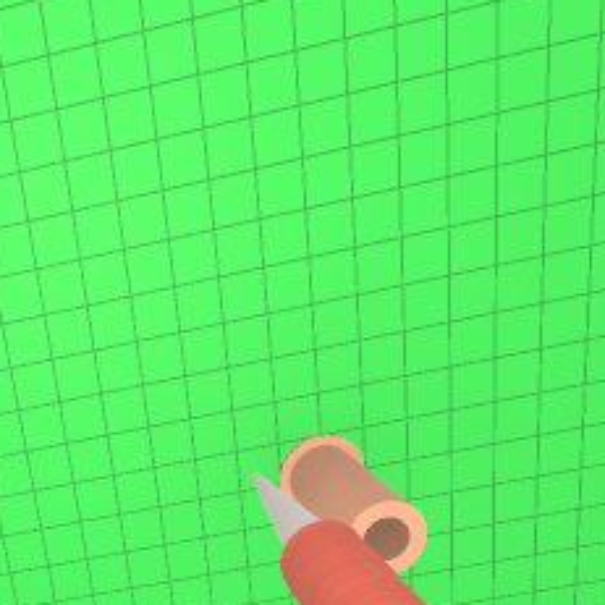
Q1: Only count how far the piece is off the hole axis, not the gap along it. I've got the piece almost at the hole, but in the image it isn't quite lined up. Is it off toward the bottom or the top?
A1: top
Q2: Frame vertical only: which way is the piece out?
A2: Toward the top
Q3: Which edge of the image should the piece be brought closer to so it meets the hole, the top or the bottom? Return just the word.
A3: bottom
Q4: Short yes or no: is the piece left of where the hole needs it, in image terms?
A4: Yes
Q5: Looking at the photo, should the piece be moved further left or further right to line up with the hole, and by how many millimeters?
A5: Further right, 23 mm
